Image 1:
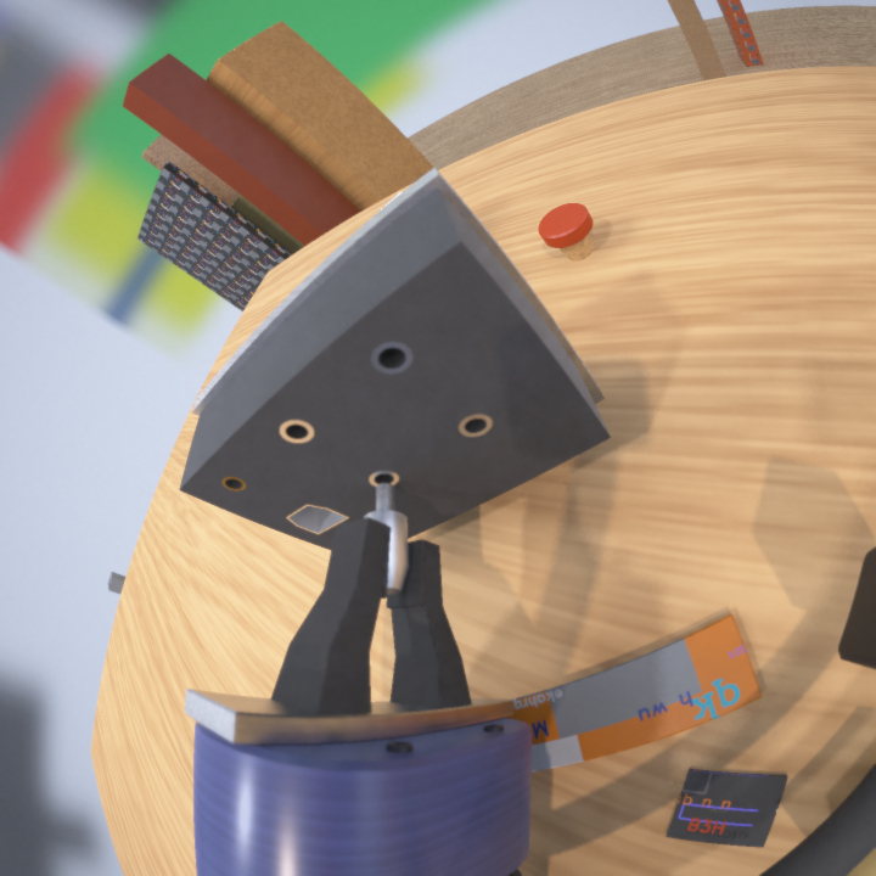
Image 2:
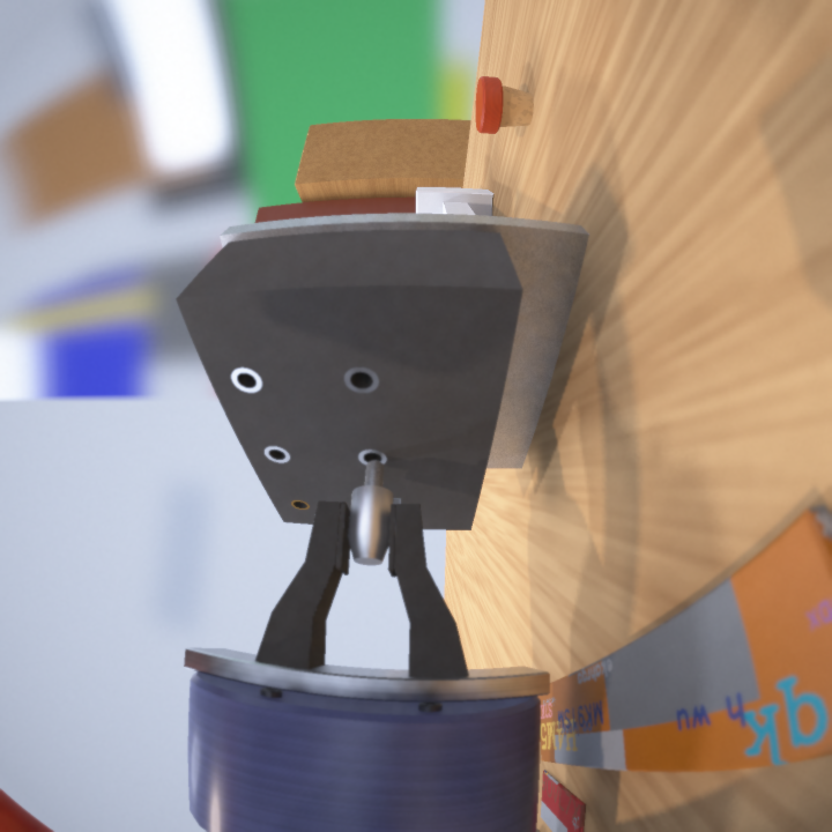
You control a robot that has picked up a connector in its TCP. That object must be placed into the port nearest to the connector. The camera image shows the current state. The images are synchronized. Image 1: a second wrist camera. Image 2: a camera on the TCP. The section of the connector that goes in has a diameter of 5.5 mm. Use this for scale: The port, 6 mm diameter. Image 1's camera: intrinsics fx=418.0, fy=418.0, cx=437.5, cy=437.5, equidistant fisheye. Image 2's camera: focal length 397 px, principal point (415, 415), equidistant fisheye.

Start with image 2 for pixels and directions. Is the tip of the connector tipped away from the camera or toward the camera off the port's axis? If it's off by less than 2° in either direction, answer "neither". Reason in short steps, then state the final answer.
If it were straight, the connector would be seen about 55° from end-on
It's seen about 60° from end-on
Its back end leans 60 - 55 = 5° away from the camera, so its tip points toward the camera
Answer: toward

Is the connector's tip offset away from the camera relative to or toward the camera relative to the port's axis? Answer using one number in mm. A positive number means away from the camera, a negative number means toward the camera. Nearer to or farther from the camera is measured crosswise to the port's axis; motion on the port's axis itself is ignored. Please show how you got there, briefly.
Image 2: tip at (375, 463), port at (372, 458)
Image 1: tip at (385, 485), port at (383, 479)
Let g be the gap along the axis, d the offset away from image 2's camera, and s the offset to the right in image 2
s ≈ 1.1 mm
In image 2 it looks 1.4 mm out along the axis: 0.81 g + 0.59 d = 1.4
In image 1 it looks 0.3 mm across the axis (right is positive): -0.84 d + 0.55 s = 0.3
Solving: g = 1.5 mm, d = 0.4 mm
Answer: 0.4

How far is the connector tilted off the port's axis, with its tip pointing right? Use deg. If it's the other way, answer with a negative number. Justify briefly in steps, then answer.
Tip at (375, 463)
30 mm back along its center line: (368, 555)
If it were straight, that would be at (366, 551)
The difference has a component of 2.7 px right
At about 3.63 px/mm, that's 2.7 / 3.63 = 0.7 mm
Its back end leans asin(0.7 / 30) = 1° that way, so its tip points left
Answer: -1

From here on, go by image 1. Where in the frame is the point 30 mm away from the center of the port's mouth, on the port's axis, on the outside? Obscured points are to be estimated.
(391, 574)

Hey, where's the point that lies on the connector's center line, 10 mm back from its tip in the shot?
(385, 516)

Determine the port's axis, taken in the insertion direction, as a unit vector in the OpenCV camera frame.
[-0.13, -0.77, 0.62]

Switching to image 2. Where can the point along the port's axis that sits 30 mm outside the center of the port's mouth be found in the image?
(362, 545)

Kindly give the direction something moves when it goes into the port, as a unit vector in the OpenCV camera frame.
[0.03, -0.74, 0.68]

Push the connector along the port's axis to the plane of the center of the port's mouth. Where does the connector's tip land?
(375, 459)

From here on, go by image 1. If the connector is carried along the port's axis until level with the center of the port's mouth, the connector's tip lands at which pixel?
(385, 481)
